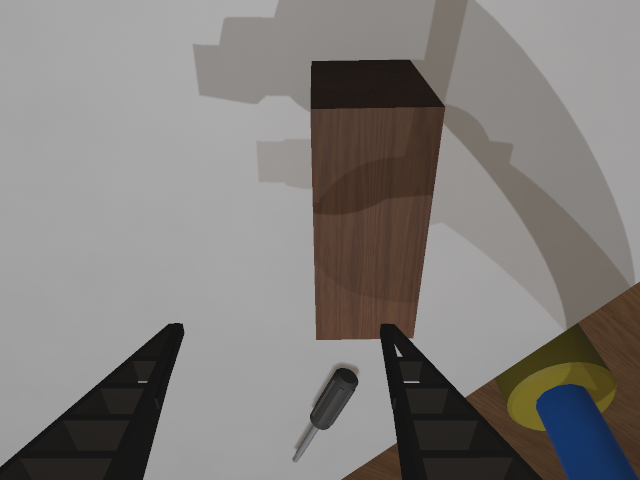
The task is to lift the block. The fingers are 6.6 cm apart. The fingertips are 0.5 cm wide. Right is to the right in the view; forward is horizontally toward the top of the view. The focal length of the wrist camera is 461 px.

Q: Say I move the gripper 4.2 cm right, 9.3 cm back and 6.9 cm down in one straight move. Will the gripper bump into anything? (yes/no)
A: no

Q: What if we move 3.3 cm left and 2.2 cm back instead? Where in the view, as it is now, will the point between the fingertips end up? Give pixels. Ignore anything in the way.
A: [194, 372]

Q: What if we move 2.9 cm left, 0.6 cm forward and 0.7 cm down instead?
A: [197, 301]
